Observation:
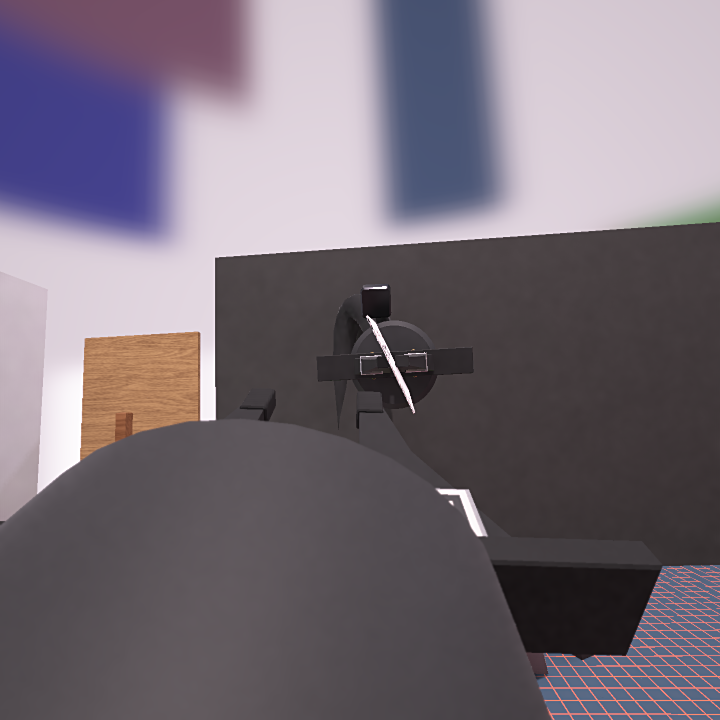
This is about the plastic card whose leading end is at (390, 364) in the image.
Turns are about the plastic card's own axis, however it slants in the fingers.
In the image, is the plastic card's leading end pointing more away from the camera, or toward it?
toward
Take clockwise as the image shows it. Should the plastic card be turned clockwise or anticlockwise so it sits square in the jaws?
clockwise
